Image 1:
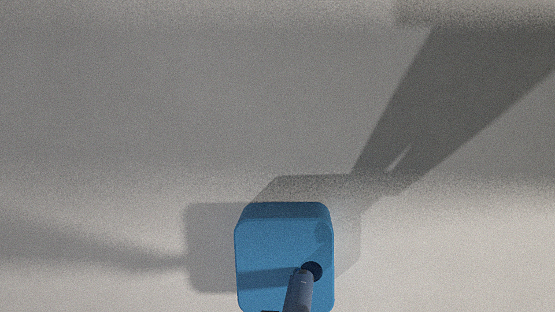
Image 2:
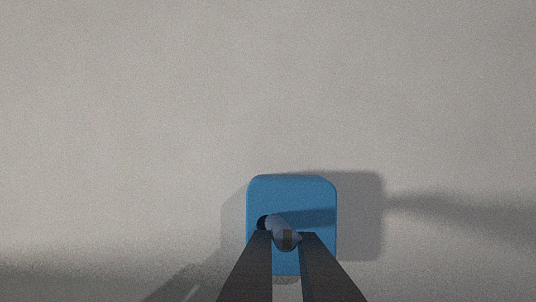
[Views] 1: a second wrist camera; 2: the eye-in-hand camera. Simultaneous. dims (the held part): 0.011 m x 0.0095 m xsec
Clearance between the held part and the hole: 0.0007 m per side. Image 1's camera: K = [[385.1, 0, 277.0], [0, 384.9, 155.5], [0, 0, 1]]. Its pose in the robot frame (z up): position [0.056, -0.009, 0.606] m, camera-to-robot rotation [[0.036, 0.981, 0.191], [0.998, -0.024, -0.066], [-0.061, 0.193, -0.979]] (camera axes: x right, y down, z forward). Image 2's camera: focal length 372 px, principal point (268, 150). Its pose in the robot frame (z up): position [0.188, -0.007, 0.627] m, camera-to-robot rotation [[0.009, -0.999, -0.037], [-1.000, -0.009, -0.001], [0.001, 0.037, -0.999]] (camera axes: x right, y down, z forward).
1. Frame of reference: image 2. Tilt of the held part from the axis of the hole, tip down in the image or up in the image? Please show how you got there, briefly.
Tip at (273, 223)
30 mm back along its center line: (282, 234)
If it were straight, that would be at (275, 239)
The difference has a component of 4.9 px up in the image
At about 2.36 px/mm, that's 4.9 / 2.36 = 2.1 mm
Its rear end leans asin(2.1 / 30) = 4° that way, so its tip points down in the image
Answer: Down
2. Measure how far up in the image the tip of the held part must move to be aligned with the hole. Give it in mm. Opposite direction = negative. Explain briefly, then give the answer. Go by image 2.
Tip at (273, 223), hole at (266, 225)
Gap along the axis ≈ 2.7 mm
Pushed straight in, it lands at (273, 221)
Its miss has a component of 3.6 px up in the image
Scale that way ≈ 1.96 px/mm
Offset = 3.6 / 1.96 = 1.8 mm
Answer: -1.8
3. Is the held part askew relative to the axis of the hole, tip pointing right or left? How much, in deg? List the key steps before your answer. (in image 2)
Tip at (273, 223)
30 mm back along its center line: (282, 234)
If it were straight, that would be at (275, 239)
The difference has a component of 7.0 px right
At about 2.38 px/mm, that's 7.0 / 2.38 = 2.9 mm
Its rear end leans asin(2.9 / 30) = 6° that way, so its tip points left
Answer: 6° left
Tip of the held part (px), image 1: (303, 278)
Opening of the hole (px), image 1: (311, 271)
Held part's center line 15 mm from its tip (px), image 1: (300, 298)
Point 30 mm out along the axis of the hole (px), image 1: (312, 309)
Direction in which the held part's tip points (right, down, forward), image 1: [0.16, -0.26, 0.95]
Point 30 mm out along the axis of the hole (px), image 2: (266, 242)
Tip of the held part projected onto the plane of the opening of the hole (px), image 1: (303, 275)
